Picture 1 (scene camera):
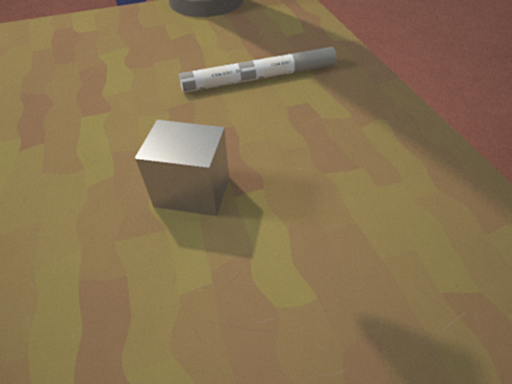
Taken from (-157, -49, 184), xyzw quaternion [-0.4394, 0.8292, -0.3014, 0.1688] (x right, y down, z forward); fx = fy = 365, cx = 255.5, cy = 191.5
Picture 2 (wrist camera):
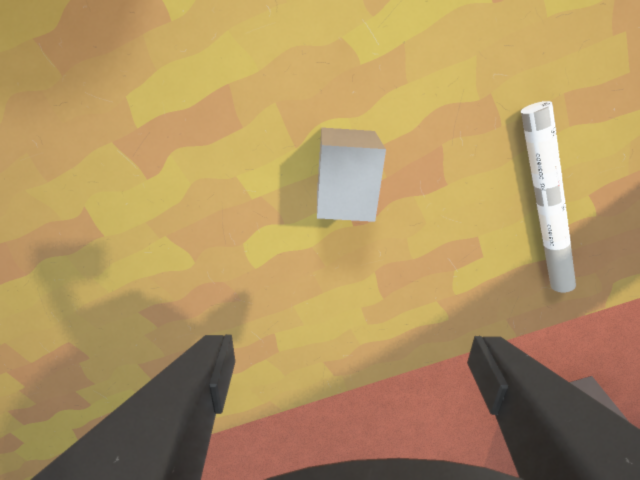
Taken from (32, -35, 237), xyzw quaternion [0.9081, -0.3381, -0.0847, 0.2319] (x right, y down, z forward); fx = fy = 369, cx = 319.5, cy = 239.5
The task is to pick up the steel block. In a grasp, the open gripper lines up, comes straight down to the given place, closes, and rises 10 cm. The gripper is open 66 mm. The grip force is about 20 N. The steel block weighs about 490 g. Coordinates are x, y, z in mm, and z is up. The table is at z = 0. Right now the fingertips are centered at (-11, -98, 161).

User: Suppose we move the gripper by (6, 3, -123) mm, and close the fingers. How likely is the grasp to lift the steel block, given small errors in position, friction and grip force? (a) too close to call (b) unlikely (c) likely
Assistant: c
